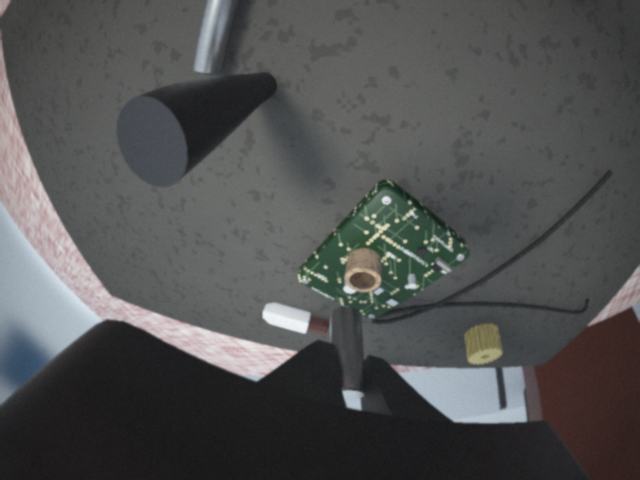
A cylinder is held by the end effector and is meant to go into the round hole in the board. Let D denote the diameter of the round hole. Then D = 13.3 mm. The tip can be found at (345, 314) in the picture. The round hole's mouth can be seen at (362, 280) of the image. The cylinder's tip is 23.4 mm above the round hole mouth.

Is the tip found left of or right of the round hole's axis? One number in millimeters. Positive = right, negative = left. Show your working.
Tip at (345, 314), round hole at (362, 280)
Gap along the axis ≈ 23.4 mm
Pushed straight in, it lands at (351, 273)
Its miss has a component of 11.4 px left
Scale that way ≈ 2.05 px/mm
Offset = 11.4 / 2.05 = 5.6 mm
=> -5.6

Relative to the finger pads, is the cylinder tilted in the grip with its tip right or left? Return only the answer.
left

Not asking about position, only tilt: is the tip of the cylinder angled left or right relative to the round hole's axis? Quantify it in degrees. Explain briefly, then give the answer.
Tip at (345, 314)
30 mm back along its center line: (347, 380)
If it were straight, that would be at (334, 380)
The difference has a component of 12.5 px right
At about 2.78 px/mm, that's 12.5 / 2.78 = 4.5 mm
Its tail end leans asin(4.5 / 30) = 9° that way, so its tip points left
=> left, 9 degrees

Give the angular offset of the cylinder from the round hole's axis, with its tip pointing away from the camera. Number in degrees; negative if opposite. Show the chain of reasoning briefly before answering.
If it were straight, the cylinder would be seen about 57° from end-on
It's seen about 54° from end-on
Its tail end leans 57 - 54 = 3° toward the camera, so its tip points away from the camera
=> 3

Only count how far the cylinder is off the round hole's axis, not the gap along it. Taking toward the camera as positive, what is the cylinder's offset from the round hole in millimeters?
4.3 mm

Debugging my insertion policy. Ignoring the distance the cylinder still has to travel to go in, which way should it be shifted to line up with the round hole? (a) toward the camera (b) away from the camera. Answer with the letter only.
b

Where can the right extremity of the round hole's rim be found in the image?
(375, 282)

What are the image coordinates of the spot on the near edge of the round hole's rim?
(363, 271)

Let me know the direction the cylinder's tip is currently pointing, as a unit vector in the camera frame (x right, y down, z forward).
[0.04, -0.62, 0.78]

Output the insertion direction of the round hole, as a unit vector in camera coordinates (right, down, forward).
[0.19, -0.65, 0.74]

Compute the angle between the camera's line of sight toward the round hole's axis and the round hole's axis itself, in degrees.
49 degrees
